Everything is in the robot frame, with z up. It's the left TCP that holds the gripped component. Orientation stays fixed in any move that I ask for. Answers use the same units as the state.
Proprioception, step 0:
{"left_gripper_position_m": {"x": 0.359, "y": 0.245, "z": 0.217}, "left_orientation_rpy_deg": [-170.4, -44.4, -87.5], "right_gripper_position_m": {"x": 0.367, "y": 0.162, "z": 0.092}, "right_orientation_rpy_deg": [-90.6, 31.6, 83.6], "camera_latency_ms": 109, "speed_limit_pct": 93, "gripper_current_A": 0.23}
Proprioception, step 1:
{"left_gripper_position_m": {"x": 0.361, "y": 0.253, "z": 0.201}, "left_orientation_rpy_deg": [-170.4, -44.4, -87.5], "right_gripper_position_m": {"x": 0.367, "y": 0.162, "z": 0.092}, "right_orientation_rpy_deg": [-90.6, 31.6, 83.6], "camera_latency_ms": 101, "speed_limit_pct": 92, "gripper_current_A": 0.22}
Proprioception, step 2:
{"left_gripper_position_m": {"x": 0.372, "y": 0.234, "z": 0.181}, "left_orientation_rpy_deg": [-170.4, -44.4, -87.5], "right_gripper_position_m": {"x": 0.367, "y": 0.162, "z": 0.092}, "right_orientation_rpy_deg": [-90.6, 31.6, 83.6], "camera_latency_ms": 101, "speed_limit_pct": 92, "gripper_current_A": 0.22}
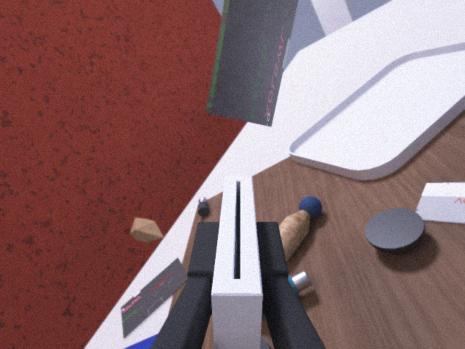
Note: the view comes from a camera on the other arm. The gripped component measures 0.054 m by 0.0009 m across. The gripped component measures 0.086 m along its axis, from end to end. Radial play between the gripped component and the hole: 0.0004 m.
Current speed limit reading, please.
92%
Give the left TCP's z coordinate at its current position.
0.181
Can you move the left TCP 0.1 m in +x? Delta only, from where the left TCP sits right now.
{"x": 0.100, "y": 0.000, "z": 0.000}
